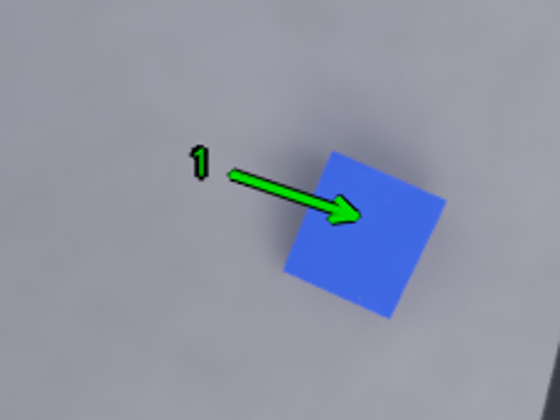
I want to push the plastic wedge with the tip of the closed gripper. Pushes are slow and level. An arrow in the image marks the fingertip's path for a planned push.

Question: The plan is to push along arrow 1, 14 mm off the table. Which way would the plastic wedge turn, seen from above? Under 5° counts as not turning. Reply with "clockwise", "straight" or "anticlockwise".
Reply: straight
